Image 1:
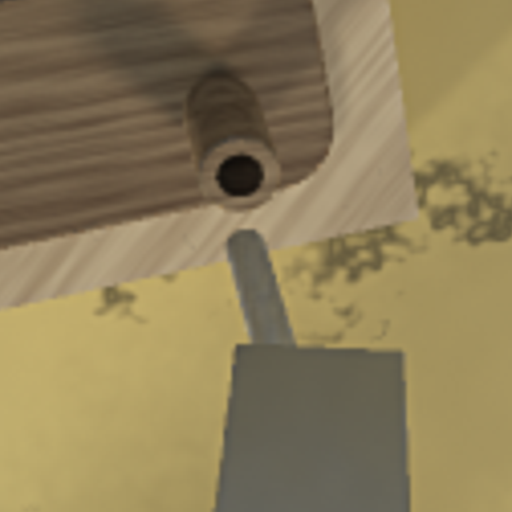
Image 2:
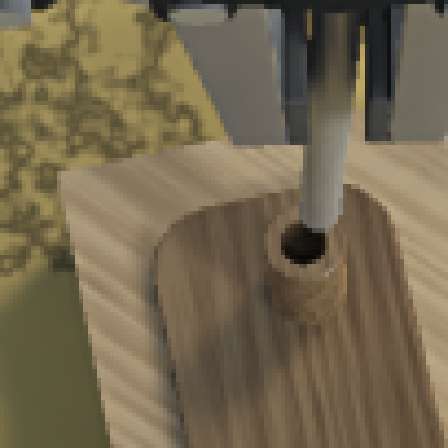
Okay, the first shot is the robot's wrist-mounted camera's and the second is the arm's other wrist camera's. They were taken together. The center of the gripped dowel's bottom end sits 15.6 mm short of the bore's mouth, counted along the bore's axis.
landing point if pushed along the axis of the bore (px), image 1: [230, 192]
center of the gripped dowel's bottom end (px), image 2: [319, 212]
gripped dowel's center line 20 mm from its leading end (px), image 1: [270, 331]
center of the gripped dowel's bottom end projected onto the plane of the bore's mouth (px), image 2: [322, 251]
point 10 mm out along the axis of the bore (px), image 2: [301, 217]
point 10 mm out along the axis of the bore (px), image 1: [249, 208]
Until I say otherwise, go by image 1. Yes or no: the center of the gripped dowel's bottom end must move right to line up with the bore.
yes
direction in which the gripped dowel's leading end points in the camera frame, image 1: [-0.29, -0.63, 0.72]
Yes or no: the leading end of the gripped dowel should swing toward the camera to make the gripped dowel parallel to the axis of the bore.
no
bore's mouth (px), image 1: [240, 176]
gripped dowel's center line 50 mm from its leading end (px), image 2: [336, 33]
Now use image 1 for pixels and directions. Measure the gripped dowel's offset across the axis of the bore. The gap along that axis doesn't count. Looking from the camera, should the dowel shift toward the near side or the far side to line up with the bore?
Near side
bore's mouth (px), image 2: [303, 242]
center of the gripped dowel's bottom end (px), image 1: [245, 245]
